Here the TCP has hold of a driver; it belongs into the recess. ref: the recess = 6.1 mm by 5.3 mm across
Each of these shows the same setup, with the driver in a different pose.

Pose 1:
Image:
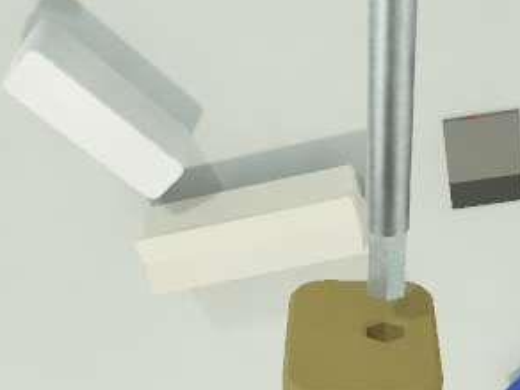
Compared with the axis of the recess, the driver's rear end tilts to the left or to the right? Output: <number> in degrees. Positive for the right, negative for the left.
0
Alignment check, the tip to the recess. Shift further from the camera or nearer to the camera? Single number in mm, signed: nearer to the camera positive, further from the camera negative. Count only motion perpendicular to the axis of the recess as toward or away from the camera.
0.0
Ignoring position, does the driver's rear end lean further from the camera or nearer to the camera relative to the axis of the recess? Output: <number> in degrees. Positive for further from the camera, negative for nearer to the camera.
0
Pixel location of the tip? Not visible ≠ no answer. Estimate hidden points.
(386, 293)
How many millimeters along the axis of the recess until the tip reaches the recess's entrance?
5.7 mm

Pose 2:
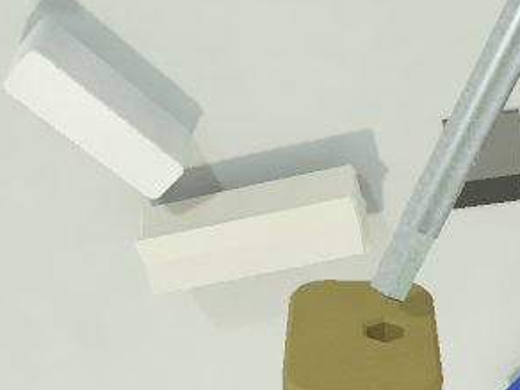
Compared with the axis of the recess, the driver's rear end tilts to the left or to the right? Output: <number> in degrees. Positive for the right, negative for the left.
25
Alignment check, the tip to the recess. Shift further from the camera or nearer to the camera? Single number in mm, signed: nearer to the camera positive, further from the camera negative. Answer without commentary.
0.1
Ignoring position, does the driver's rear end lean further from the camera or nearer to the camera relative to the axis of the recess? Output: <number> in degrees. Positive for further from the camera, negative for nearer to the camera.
14
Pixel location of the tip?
(386, 292)
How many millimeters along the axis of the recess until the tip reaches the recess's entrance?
5.8 mm

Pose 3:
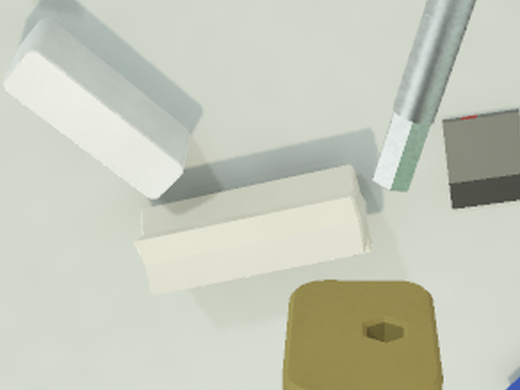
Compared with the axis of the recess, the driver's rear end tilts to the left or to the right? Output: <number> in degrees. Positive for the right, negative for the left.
16
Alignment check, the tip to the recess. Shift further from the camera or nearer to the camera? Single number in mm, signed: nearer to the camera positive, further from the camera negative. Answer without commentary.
6.9
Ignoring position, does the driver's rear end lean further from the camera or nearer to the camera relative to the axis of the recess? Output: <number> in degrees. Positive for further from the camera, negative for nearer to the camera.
0
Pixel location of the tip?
(390, 184)
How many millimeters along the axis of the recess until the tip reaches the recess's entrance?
18.8 mm

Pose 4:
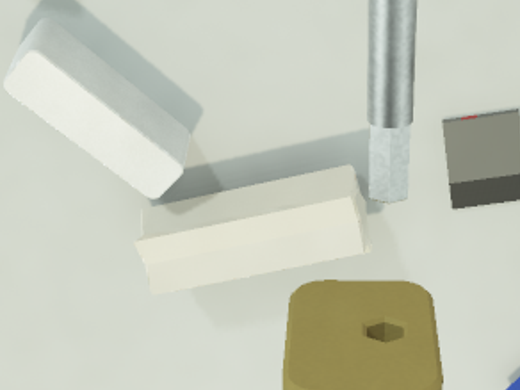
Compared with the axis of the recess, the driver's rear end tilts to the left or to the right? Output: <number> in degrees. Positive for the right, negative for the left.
0
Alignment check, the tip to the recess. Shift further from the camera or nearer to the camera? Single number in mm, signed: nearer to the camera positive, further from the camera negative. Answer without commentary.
0.1
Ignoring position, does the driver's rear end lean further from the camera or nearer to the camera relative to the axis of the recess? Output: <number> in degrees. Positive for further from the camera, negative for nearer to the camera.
0
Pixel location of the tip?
(388, 195)
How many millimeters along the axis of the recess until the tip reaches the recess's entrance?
20.0 mm

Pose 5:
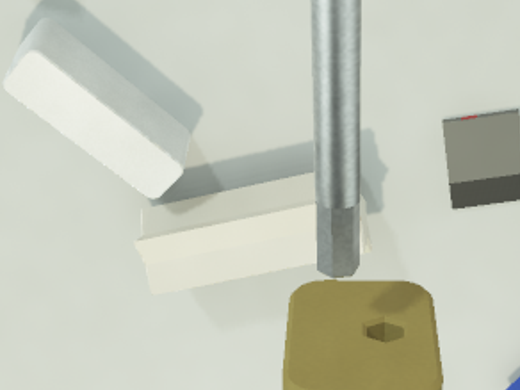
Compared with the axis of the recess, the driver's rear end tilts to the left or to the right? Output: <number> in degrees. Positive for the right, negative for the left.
0
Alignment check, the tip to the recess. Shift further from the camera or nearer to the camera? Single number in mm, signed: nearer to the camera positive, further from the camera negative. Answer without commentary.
-3.6
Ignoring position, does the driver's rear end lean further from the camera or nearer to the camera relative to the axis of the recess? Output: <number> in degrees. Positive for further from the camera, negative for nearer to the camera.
0
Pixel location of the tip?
(338, 270)
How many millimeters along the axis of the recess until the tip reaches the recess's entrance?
11.1 mm

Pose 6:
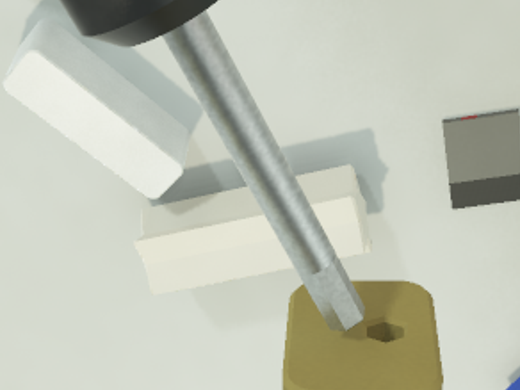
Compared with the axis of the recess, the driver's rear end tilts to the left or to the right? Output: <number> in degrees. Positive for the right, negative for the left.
-25
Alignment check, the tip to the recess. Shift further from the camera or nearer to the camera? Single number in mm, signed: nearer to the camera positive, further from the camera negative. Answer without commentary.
-3.4
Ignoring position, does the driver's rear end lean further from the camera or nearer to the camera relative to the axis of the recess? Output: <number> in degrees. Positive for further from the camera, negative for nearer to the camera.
-3
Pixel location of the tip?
(348, 320)
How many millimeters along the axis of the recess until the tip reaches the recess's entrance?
3.3 mm

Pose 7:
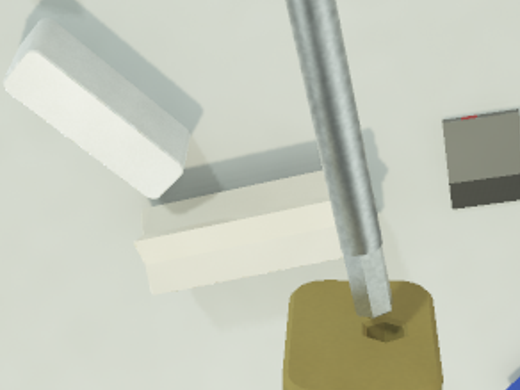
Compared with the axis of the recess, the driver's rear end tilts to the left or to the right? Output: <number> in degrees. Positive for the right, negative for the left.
-11
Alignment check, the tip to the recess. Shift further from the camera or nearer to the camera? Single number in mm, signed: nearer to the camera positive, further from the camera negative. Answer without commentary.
-0.3
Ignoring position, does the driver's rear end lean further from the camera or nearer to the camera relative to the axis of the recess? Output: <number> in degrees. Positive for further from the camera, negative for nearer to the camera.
-1
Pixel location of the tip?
(375, 309)
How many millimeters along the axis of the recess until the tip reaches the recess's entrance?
3.3 mm
